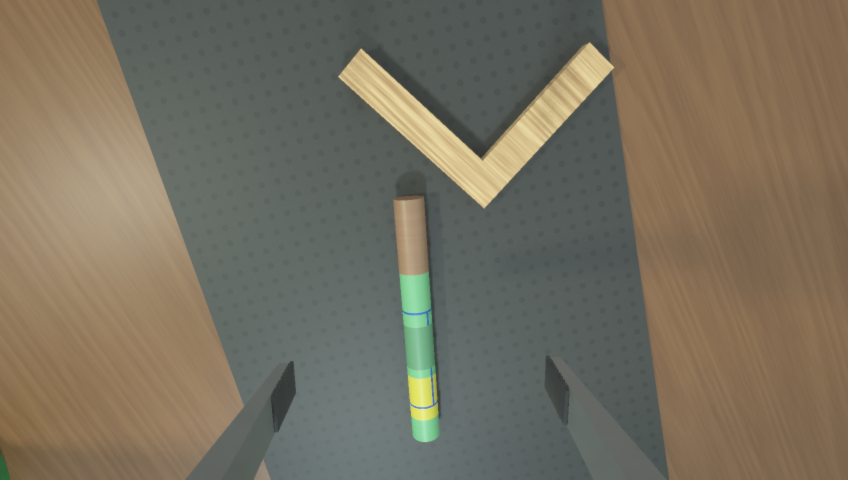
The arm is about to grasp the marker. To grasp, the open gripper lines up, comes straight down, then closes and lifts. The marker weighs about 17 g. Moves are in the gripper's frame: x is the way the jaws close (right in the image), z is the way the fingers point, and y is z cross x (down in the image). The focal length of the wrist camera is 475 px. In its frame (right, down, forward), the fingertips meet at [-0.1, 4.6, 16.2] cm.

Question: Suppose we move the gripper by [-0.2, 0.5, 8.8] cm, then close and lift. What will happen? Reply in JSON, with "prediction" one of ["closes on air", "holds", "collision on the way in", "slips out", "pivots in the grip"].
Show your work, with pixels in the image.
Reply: Open fingertips: [334, 301] and [497, 297]
Their height above the table: 2.1 cm
Way in: clear.
Between the pads: nothing. They close 0.5 cm short of it.
Answer: {"prediction": "closes on air"}
